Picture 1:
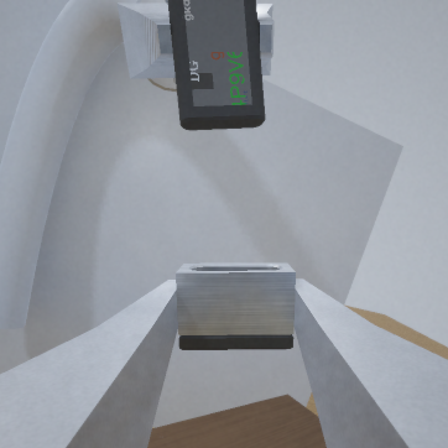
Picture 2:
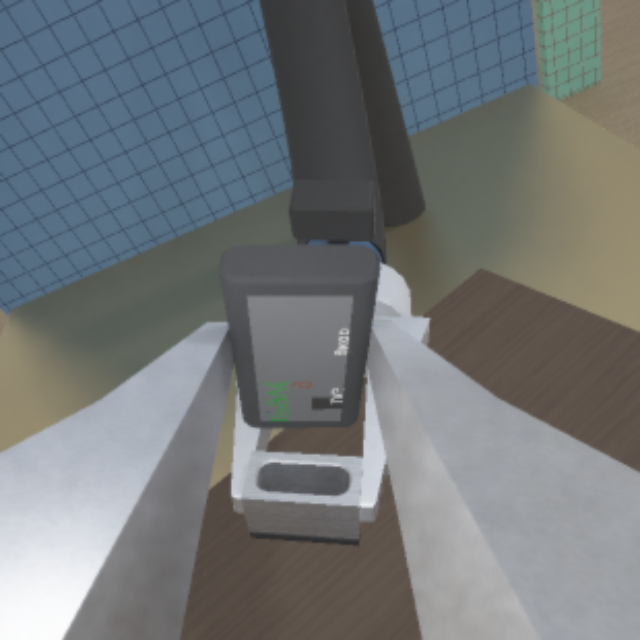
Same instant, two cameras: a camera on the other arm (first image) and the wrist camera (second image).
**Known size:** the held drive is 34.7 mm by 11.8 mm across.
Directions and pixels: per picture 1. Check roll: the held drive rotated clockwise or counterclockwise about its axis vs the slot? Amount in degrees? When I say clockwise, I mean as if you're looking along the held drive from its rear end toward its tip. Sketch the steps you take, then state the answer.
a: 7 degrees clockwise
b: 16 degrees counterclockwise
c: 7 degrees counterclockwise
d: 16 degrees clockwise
Across its tip, its midline runs from (182, 126) to (262, 123)
Matched to the slot, that would run from (183, 128) to (263, 121)
So it's rolled about 7° counterclockwise
Answer: c
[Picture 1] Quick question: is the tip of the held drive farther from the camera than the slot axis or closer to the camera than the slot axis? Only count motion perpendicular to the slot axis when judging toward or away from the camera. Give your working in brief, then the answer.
Picture 1: tip at (223, 124), slot at (235, 267)
Picture 2: tip at (300, 412), slot at (303, 477)
Let g be the gap along the axis, d the offset away from picture 1's camera, and s the offset to the right in picture 1
s ≈ -4.5 mm
In picture 1 it looks 58.3 mm out along the axis: 0.99 g + 0.17 d = 58.3
In picture 2 it looks 19.1 mm out along the axis: 0.56 g - 0.81 d + 0.16 s = 19.1
Solving: g = 56.4 mm, d = 14.5 mm
Answer: Farther
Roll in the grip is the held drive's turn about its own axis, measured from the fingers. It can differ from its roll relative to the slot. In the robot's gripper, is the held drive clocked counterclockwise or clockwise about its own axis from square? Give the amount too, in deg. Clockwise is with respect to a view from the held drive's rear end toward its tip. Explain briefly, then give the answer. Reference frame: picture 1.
Across its tip, its midline runs from (182, 126) to (262, 123)
Square in the fingers, that would run from (182, 126) to (262, 123)
So it's rolled about 0°
Answer: 0 degrees
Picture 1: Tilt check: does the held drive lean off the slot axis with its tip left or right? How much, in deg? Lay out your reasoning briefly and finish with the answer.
Tip at (223, 124)
30 mm back along its center line: (216, 46)
If it were straight, that would be at (222, 40)
The difference has a component of 6.2 px left
At about 2.54 px/mm, that's 6.2 / 2.54 = 2.4 mm
Its rear end leans asin(2.4 / 30) = 5° that way, so its tip points right
Answer: Right, 5 degrees
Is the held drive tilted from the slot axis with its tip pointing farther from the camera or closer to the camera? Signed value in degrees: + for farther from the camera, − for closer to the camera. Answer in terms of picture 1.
-8
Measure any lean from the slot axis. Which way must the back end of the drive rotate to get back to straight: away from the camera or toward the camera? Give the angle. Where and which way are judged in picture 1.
Toward the camera, 8°
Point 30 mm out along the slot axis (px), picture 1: (235, 190)
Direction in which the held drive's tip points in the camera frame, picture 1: [0.09, 0.99, 0.10]
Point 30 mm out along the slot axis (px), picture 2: (297, 429)
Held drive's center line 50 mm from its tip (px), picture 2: (300, 298)
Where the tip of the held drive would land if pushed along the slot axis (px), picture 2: (311, 511)
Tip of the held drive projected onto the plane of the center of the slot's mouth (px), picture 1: (225, 261)
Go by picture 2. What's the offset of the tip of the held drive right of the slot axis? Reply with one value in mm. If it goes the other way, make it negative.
+1.6
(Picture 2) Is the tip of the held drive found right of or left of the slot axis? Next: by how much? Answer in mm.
Right, 1.6 mm
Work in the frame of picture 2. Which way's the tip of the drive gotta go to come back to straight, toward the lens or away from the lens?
Toward
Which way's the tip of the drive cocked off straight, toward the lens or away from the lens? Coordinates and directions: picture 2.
Away
